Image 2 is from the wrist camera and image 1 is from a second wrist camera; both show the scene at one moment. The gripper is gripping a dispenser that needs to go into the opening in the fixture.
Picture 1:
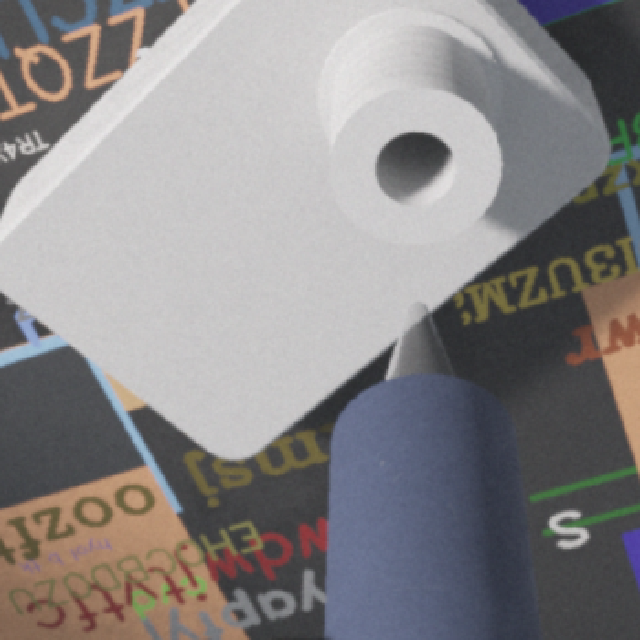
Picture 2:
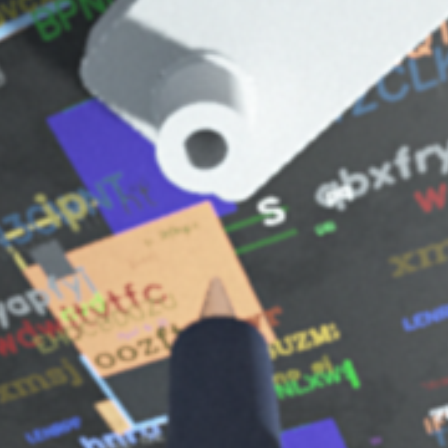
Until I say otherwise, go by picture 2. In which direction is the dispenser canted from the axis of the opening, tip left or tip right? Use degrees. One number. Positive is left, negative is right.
0
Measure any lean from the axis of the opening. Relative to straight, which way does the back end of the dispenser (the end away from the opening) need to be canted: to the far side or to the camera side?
Far side
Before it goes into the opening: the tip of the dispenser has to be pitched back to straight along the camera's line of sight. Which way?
Toward the lens
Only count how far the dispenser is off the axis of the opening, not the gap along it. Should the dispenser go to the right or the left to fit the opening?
It should go to the left.
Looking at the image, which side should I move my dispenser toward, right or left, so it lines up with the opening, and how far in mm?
Left, 1 mm
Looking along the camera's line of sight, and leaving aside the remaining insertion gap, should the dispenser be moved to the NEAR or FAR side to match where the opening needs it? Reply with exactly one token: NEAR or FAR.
NEAR
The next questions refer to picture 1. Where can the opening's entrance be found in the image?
[415, 169]
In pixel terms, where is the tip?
[417, 309]
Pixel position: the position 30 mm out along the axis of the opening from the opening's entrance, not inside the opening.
[424, 283]
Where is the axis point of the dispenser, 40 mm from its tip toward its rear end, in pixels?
[430, 581]
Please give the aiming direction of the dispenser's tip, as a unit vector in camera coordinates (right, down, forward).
[0.00, -0.63, 0.78]
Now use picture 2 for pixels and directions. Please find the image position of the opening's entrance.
[205, 149]
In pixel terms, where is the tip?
[215, 280]
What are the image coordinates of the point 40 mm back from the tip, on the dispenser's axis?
[222, 427]
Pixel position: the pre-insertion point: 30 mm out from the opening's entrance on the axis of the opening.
[207, 220]
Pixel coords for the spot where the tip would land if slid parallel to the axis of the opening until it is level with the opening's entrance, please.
[211, 168]
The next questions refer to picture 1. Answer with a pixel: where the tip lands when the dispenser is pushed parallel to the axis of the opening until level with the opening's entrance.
[406, 135]
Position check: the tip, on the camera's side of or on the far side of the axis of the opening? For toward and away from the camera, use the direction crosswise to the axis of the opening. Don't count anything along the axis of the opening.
camera's side
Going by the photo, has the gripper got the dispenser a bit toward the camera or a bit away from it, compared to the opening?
A bit toward the camera, 5 mm.
